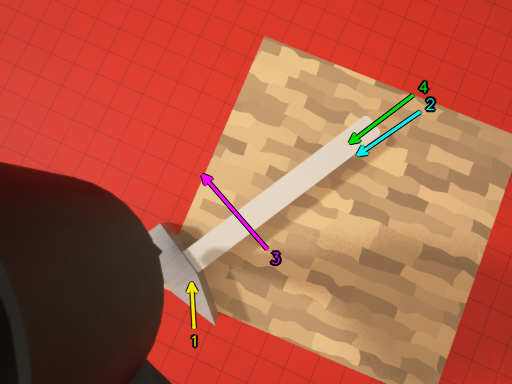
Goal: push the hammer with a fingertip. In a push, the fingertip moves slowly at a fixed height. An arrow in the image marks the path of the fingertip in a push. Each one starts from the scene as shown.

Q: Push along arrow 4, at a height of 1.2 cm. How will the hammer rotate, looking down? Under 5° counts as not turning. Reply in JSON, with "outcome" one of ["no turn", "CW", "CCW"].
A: {"outcome": "no turn"}

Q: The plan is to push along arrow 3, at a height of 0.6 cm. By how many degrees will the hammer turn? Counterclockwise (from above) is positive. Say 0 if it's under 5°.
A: 54
